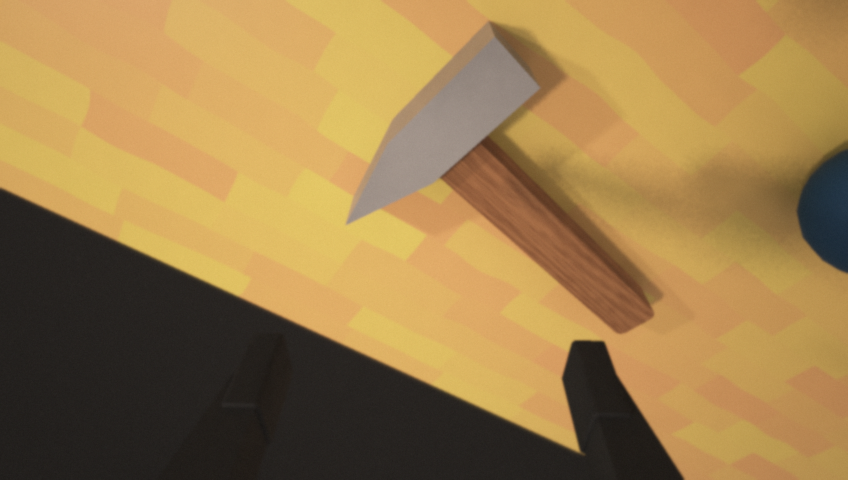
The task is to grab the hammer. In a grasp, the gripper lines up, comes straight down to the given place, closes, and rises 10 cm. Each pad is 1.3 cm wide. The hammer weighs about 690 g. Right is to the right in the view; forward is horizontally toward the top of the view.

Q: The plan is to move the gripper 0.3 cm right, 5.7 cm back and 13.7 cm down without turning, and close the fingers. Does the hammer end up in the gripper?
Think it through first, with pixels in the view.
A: Open fingertips: [374, 229] and [500, 231]
Their height above the table: 1.6 cm
Way in: a finger hits the hammer at [516, 226].
Answer: No

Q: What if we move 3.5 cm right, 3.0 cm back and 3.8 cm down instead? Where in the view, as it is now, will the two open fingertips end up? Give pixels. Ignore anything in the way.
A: [428, 326] and [627, 331]

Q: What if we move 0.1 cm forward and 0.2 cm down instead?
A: [290, 346] and [564, 352]

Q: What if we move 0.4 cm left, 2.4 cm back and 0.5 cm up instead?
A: [284, 425] and [538, 432]

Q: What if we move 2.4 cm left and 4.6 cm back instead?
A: [238, 448] and [462, 454]

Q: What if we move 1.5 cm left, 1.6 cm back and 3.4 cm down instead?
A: [279, 304] and [489, 309]

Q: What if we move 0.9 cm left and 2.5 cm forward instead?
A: [230, 279] and [543, 285]
